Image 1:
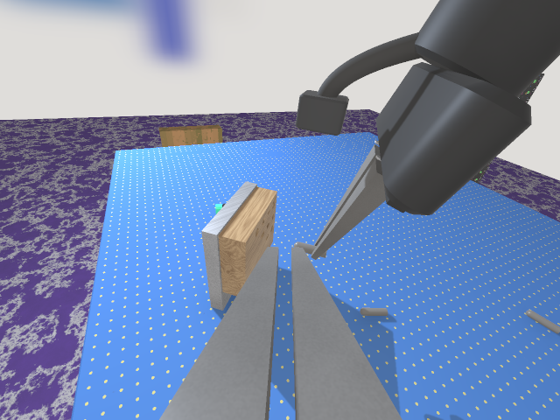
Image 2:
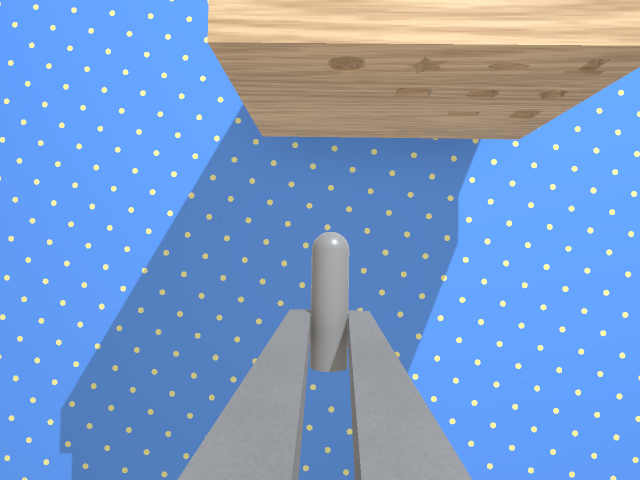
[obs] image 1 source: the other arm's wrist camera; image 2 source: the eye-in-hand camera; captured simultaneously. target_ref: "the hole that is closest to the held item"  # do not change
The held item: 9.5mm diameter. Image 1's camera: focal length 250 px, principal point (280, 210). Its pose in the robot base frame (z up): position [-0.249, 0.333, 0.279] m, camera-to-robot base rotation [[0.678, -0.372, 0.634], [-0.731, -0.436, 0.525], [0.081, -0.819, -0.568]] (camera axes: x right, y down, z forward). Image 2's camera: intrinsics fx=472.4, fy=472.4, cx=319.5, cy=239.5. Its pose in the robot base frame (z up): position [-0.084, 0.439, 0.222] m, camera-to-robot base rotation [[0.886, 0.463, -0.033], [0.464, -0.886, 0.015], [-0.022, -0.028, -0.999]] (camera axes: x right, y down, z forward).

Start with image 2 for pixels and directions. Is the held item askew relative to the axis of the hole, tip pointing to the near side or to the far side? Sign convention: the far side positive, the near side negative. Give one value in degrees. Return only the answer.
0
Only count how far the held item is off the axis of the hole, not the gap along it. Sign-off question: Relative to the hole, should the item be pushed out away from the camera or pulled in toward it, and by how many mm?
In toward the camera, 1.6 mm
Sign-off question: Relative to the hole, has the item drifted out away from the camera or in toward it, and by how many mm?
Out away from the camera, 1.6 mm
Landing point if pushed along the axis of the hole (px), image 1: (256, 235)
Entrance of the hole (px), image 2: (346, 65)
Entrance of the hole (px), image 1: (257, 232)
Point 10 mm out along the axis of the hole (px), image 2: (345, 104)
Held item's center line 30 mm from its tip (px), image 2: (328, 351)
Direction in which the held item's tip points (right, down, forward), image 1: [-0.96, -0.22, 0.19]
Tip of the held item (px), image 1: (294, 245)
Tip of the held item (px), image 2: (330, 232)
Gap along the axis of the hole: 42.2 mm
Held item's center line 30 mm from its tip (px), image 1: (322, 252)
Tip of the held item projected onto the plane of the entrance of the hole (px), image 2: (333, 67)
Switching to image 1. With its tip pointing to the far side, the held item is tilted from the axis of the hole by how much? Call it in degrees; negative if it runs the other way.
0
